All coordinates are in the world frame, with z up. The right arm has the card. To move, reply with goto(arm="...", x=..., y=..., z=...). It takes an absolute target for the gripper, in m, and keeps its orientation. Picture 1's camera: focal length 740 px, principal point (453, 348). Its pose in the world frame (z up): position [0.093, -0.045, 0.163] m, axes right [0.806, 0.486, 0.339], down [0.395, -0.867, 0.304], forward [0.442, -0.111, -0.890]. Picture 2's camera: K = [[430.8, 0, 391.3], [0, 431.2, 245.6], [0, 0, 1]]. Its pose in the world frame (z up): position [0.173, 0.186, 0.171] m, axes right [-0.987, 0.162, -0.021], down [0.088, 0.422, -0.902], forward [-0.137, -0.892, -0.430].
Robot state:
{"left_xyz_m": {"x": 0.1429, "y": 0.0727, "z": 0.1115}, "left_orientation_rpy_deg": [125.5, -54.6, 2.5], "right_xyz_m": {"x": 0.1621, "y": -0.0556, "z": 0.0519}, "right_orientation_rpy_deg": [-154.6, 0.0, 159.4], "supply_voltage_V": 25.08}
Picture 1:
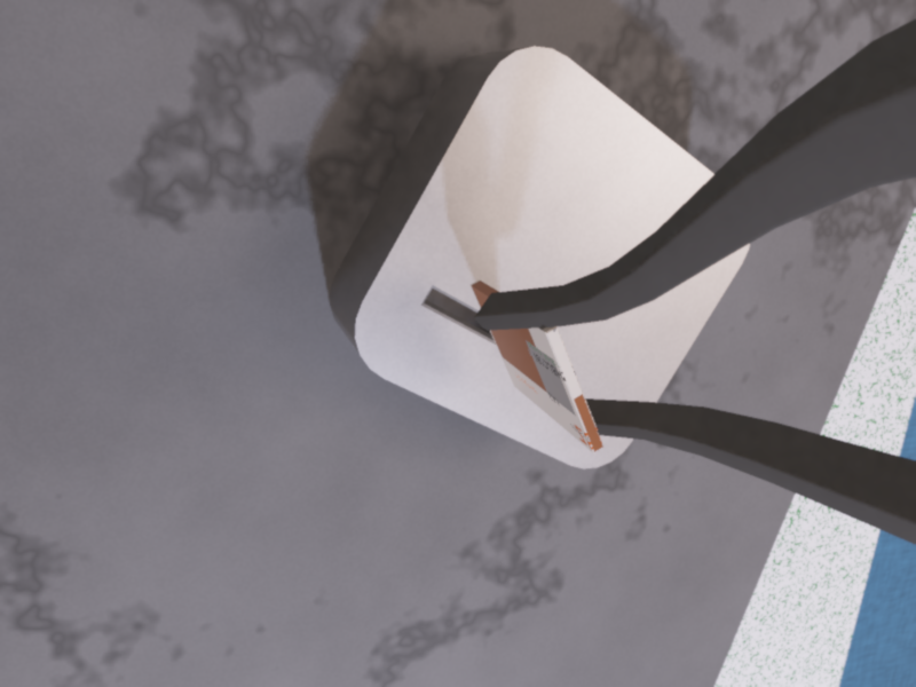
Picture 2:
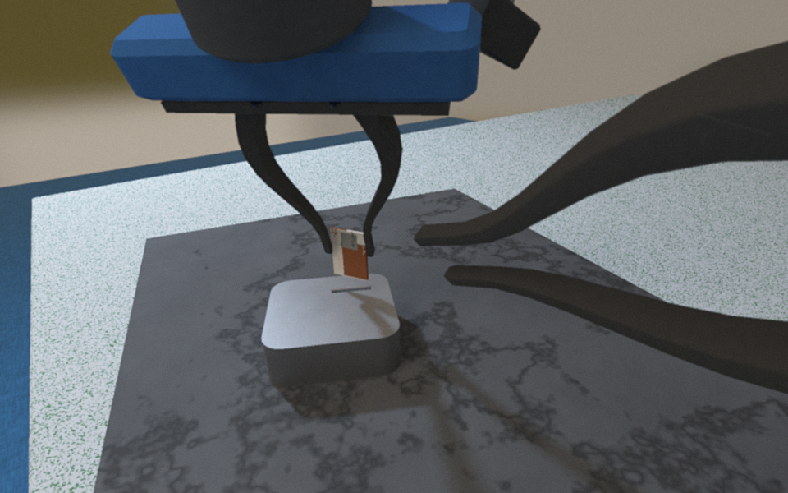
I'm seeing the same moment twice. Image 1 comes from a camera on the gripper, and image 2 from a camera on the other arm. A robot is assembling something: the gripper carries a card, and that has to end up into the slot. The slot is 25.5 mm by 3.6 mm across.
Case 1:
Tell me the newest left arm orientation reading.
[125.5, -54.6, 2.5]

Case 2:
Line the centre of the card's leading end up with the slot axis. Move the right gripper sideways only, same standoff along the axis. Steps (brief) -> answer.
Now at {"x": 0.1621, "y": -0.0556, "z": 0.0519}
Move by {"x": 0.0002, "y": -0.0004, "z": 0.0000}
x: 0.1621 + 0.0002 = 0.1623
y: -0.0556 - 0.0004 = -0.0560
z: 0.0519 + 0.0000 = 0.0519
=> goto(arm="right", x=0.1623, y=-0.0560, z=0.0519)
